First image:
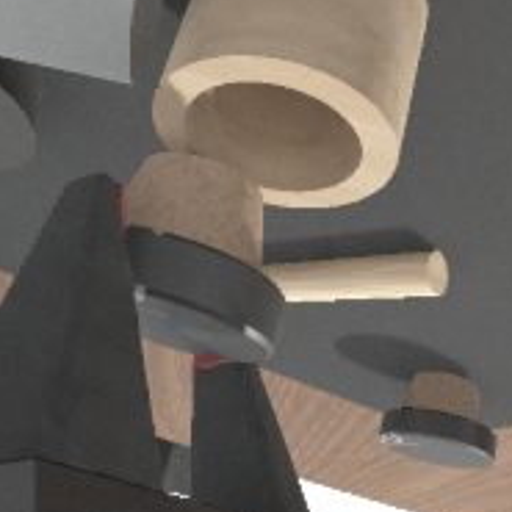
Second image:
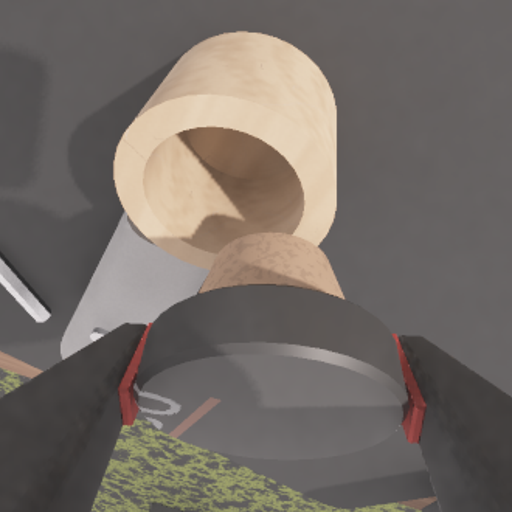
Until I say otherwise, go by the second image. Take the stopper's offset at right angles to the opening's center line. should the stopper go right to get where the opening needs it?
no
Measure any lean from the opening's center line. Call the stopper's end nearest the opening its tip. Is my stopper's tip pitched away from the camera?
No.
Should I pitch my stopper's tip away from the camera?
Yes.
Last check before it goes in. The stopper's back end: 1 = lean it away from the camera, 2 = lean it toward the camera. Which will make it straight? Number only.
2
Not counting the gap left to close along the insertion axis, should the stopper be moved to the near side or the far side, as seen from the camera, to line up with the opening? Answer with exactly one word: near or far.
near
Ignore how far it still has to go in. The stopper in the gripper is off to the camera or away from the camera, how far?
Away from the camera, 13.8 mm.
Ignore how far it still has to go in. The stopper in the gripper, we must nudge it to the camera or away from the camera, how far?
To the camera, 13.8 mm.
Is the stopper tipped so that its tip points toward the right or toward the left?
Its tip points toward the left.
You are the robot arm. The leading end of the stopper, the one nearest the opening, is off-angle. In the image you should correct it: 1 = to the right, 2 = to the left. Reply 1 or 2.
1
